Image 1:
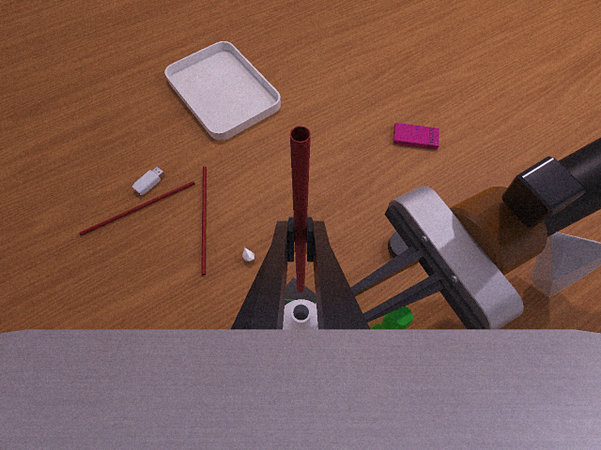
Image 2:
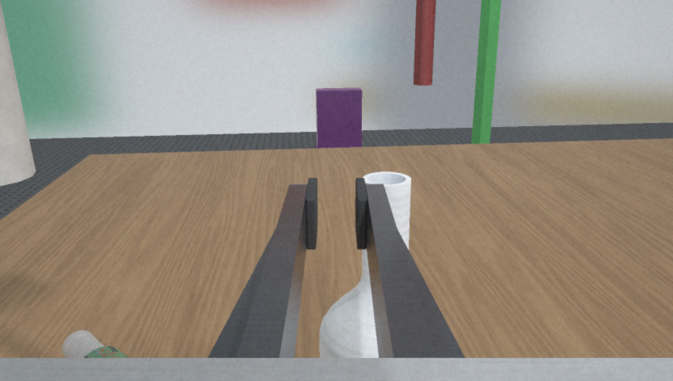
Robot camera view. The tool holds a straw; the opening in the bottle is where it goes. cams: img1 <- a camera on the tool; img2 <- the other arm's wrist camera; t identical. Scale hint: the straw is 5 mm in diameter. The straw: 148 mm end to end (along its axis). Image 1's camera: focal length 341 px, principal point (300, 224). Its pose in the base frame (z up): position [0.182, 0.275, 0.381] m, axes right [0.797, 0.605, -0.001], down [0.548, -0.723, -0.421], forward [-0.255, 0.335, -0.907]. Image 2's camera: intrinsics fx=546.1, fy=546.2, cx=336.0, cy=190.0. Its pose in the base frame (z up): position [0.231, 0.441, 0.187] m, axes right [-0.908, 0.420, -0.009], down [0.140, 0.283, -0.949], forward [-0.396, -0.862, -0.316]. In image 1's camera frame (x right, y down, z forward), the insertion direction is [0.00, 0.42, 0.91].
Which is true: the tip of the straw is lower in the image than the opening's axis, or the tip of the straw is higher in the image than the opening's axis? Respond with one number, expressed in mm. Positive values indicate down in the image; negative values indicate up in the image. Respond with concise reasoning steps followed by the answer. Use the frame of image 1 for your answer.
Tip at (300, 288), opening at (301, 312)
Gap along the axis ≈ 27.4 mm
Pushed straight in, it lands at (300, 298)
Its miss has a component of 13.8 px up in the image
Scale that way ≈ 1.44 px/mm
Offset = 13.8 / 1.44 = 9.6 mm
So: -9.6
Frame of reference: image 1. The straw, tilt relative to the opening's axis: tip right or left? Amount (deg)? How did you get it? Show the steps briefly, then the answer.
Tip at (300, 288)
50 mm back along its center line: (300, 263)
If it were straight, that would be at (300, 263)
The difference has a component of 0.0 px right
At about 2.0 px/mm, that's 0.0 / 2.0 = 0.0 mm
Its tail end leans asin(0.0 / 50) = 0° that way
So: 0°
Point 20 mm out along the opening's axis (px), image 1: (301, 306)
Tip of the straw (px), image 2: (422, 84)
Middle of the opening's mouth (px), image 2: (386, 178)
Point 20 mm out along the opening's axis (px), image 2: (388, 109)
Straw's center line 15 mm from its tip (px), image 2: (425, 25)
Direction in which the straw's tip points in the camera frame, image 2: [0.01, 0.95, 0.32]
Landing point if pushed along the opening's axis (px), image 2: (418, 182)
